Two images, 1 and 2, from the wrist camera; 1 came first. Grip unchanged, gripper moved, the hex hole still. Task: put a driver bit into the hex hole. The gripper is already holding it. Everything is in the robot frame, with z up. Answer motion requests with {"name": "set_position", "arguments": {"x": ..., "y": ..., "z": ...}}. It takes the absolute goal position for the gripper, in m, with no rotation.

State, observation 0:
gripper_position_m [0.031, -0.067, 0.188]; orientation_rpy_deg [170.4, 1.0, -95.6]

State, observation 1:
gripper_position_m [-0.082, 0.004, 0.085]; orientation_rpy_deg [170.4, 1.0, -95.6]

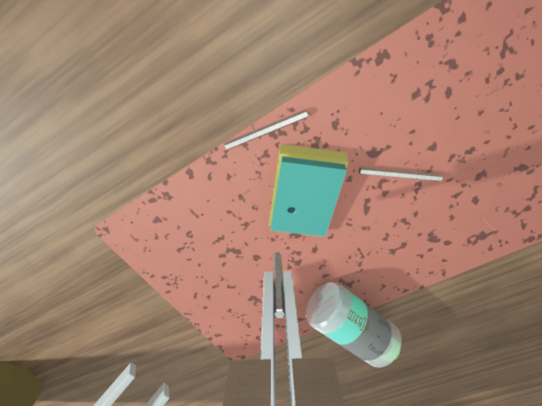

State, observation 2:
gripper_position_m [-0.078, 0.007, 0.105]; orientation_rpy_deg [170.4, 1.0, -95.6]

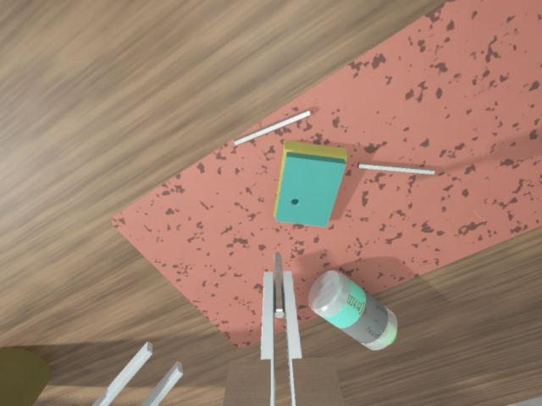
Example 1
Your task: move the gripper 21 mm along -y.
{"name": "set_position", "arguments": {"x": -0.078, "y": -0.014, "z": 0.105}}

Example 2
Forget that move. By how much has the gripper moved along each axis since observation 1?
[0.004, 0.003, 0.020]
